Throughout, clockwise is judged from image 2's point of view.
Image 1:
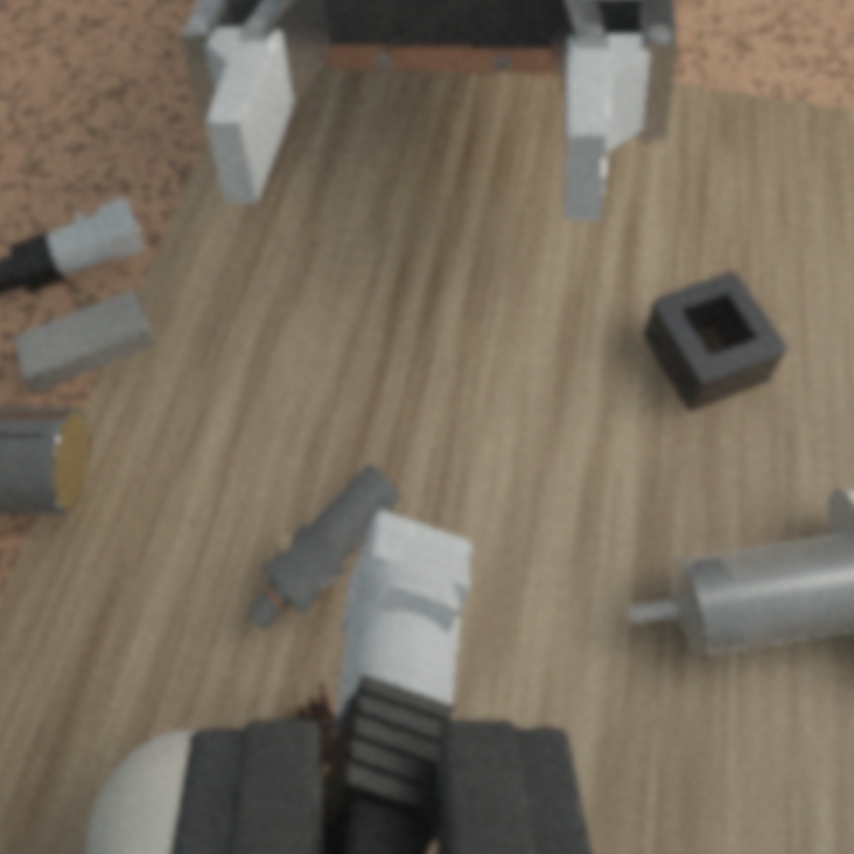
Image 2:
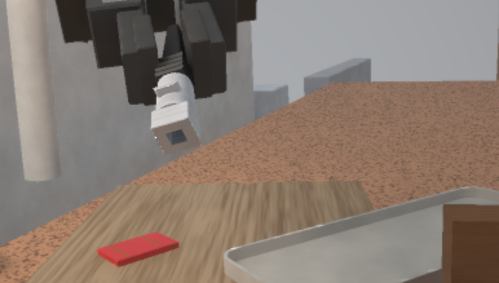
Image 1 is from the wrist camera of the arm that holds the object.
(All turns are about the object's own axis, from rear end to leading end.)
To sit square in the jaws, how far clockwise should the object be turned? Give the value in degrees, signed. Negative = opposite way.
17
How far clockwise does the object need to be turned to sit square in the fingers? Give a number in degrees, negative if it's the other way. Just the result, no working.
17
